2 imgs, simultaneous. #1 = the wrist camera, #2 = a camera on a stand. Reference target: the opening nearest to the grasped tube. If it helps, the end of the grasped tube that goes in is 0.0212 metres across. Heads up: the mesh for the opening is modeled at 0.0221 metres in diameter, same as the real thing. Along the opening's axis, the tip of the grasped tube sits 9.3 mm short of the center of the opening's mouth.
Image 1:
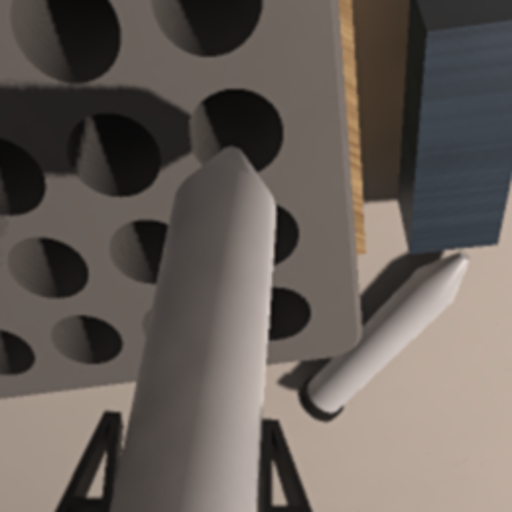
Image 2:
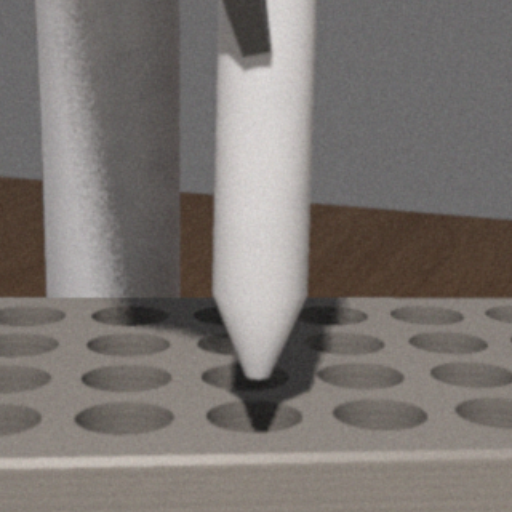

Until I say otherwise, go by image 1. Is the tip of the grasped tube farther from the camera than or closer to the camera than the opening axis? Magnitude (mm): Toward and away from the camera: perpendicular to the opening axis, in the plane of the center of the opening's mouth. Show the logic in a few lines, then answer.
Image 1: tip at [231, 157], opening at [235, 135]
Image 2: tip at [257, 376], opening at [254, 416]
Let g be the gap along the axis, d the offset away from image 1's camera, and s the offset to the right in image 1
s ≈ -0.8 mm
In image 1 it looks 4.5 mm out along the axis: 0.52 g + 0.85 d = 4.5
In image 2 it looks 9.0 mm out along the axis: 0.94 g + 0.04 d - 0.33 s = 9.0
Solving: g = 9.3 mm, d = -0.4 mm
=> 0.4 mm closer
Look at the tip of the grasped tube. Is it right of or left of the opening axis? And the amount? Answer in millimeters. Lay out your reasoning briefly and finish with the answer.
Tip at [231, 157], opening at [235, 135]
Gap along the axis ≈ 9.3 mm
Pushed straight in, it lands at [232, 133]
Its miss has a component of 3.6 px left
Scale that way ≈ 4.37 px/mm
Offset = 3.6 / 4.37 = 0.8 mm
=> 0.8 mm left
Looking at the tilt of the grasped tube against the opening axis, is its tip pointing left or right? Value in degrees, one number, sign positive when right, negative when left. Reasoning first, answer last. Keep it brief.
Tip at [231, 157]
50 mm back along its center line: [209, 321]
If it were straight, that would be at [230, 321]
The difference has a component of 20.7 px left
At about 5.57 px/mm, that's 20.7 / 5.57 = 3.7 mm
Its tail end leans asin(3.7 / 50) = 4° that way, so its tip points right
=> 4
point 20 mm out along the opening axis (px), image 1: [235, 188]
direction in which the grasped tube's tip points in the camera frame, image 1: [0.08, -0.81, 0.58]
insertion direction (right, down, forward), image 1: [0.00, -0.81, 0.58]
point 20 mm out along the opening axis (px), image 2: [256, 331]
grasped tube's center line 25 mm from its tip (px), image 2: [260, 267]
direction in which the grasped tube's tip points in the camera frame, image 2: [-0.04, 0.99, 0.16]
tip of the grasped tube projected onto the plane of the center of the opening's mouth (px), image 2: [256, 414]
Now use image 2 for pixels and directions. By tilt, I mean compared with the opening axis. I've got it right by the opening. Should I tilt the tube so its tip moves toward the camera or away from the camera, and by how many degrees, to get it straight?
Tip away from the camera, 4°
